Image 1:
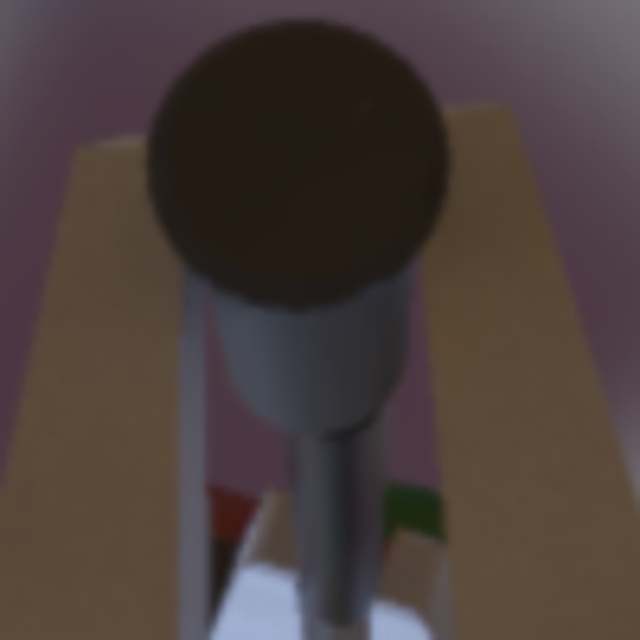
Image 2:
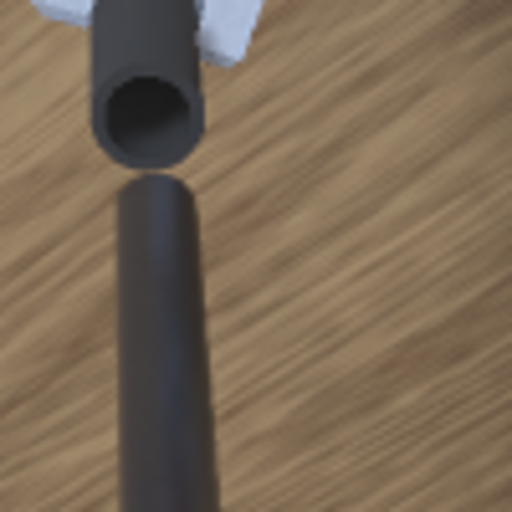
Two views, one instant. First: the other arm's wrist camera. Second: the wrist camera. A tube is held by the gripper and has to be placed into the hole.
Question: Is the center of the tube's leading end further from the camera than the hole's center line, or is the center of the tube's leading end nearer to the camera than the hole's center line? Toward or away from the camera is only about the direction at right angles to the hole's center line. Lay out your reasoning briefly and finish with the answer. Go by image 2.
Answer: Image 2: tip at [156, 211], hole at [147, 118]
Image 1: tip at [332, 381], hole at [316, 342]
Let g be the gap along the axis, d the offset away from image 2's camera, and s the offset to the right in image 2
s ≈ 0.3 mm
In image 2 it looks 7.9 mm out along the axis: 0.45 g + 0.89 d = 7.9
In image 1 it looks 2.6 mm out along the axis: 0.25 g - 0.91 d + 0.34 s = 2.6
Solving: g = 14.9 mm, d = 1.3 mm
So: further
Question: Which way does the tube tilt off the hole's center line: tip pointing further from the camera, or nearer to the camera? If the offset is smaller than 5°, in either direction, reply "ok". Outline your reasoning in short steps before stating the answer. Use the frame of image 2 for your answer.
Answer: Tip at [156, 211]
30 mm back along its center line: [165, 405]
If it were straight, that would be at [167, 406]
The difference has a component of 0.5 px nearer to the camera
At about 10.75 px/mm, that's 0.5 / 10.75 = 0.0 mm
Its back end leans asin(0.0 / 30) = 0° that way
So: ok
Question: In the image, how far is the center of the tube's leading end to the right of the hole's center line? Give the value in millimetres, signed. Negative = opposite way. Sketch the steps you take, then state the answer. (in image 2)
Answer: Tip at [156, 211], hole at [147, 118]
Gap along the axis ≈ 14.8 mm
Pushed straight in, it lands at [151, 132]
Its miss has a component of 3.1 px to the right
Scale that way ≈ 10.65 px/mm
Offset = 3.1 / 10.65 = 0.3 mm
So: 0.3
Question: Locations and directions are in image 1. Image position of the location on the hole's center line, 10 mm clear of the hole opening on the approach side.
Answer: [320, 383]
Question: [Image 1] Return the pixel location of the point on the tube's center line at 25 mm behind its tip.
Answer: [336, 461]
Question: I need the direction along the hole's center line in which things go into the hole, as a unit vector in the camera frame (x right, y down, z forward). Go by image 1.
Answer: [0.06, -0.36, -0.93]
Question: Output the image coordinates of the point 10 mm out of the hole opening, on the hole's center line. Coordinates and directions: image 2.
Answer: [150, 170]
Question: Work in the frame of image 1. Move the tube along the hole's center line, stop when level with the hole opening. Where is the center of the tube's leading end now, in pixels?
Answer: [327, 321]
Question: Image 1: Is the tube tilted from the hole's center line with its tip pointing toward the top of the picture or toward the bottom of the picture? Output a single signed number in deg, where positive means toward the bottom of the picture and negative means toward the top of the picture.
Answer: 0
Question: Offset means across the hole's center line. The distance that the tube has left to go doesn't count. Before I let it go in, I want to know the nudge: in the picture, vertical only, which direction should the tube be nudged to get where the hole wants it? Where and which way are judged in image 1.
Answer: Down
